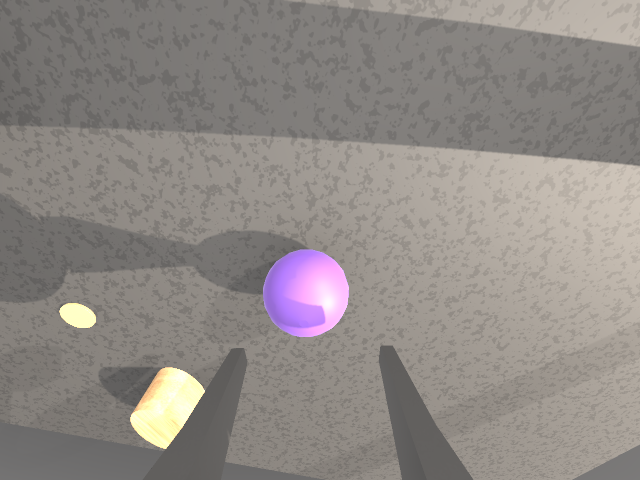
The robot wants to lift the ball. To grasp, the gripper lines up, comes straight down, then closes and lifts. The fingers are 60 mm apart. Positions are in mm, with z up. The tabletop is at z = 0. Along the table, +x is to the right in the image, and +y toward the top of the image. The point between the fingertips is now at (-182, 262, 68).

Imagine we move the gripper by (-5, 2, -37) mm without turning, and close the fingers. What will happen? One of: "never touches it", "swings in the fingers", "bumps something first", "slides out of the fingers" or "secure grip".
secure grip
